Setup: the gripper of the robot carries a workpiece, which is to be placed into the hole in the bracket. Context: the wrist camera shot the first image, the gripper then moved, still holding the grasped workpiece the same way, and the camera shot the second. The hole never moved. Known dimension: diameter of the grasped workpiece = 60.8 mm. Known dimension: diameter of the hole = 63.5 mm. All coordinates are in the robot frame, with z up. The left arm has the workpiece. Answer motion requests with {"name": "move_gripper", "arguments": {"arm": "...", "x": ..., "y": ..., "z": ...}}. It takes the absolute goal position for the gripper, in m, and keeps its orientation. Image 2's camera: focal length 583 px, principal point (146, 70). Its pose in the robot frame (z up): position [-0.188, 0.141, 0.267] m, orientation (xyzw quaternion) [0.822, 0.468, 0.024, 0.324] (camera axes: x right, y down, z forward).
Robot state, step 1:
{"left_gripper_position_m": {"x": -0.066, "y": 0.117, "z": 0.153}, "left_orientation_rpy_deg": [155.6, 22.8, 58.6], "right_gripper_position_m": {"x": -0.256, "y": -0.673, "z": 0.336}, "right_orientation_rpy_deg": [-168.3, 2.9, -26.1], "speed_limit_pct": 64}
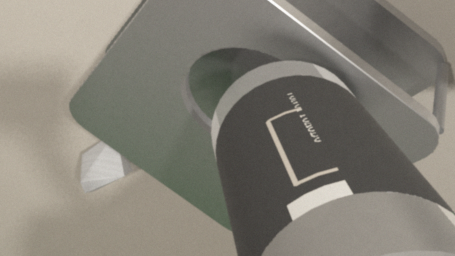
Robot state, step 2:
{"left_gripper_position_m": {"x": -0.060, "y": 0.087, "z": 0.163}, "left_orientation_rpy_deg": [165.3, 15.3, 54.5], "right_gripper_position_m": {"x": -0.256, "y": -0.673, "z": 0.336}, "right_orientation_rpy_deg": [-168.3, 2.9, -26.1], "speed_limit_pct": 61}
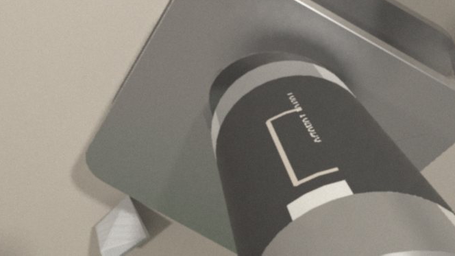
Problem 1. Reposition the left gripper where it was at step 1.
{"name": "move_gripper", "arguments": {"arm": "left", "x": -0.066, "y": 0.117, "z": 0.153}}
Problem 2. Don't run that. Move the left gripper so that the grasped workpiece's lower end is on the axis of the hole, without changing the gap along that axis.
{"name": "move_gripper", "arguments": {"arm": "left", "x": -0.055, "y": 0.079, "z": 0.163}}
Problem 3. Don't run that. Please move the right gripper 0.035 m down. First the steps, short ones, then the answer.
Now at {"x": -0.256, "y": -0.673, "z": 0.336}
Move by {"x": 0.000, "y": 0.000, "z": -0.035}
x: -0.256 + 0.000 = -0.256
y: -0.673 + 0.000 = -0.673
z: 0.336 - 0.035 = 0.301
So: {"name": "move_gripper", "arguments": {"arm": "right", "x": -0.256, "y": -0.673, "z": 0.301}}
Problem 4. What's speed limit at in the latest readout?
61%
